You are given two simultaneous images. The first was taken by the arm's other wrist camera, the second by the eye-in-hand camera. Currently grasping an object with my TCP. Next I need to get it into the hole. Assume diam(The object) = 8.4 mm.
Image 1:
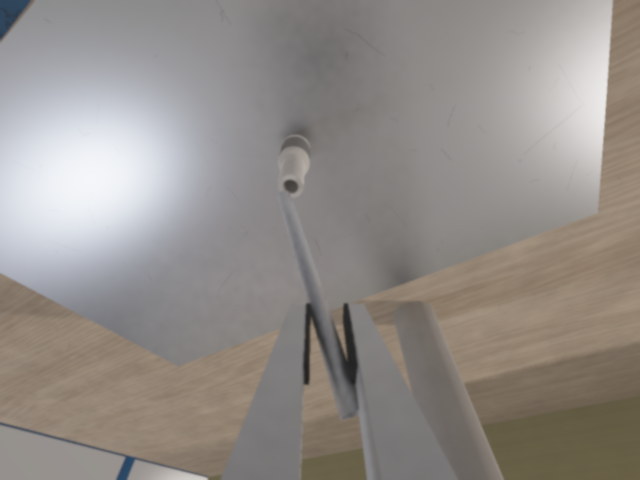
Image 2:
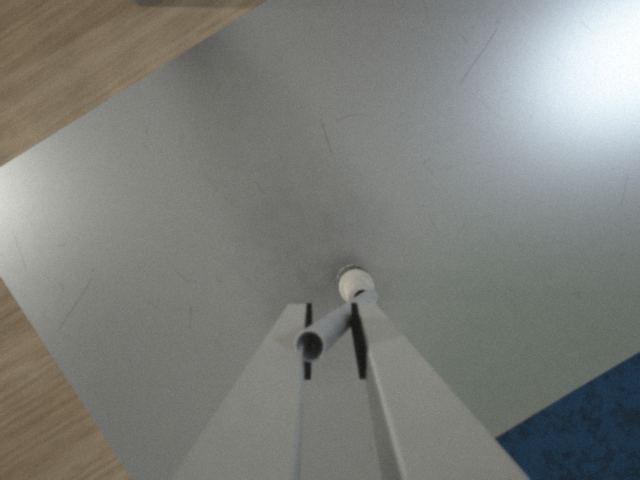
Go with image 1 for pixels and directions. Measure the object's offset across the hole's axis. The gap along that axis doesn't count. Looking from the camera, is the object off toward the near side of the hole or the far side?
Far side

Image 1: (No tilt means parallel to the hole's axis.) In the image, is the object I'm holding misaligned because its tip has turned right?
No

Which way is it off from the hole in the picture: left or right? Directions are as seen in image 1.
Left

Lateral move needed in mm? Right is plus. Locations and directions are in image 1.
3.1 mm

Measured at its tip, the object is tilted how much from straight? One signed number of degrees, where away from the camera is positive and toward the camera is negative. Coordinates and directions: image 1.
-3°

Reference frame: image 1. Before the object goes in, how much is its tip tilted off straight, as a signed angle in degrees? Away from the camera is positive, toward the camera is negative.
-3°

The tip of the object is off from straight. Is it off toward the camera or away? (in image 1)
toward
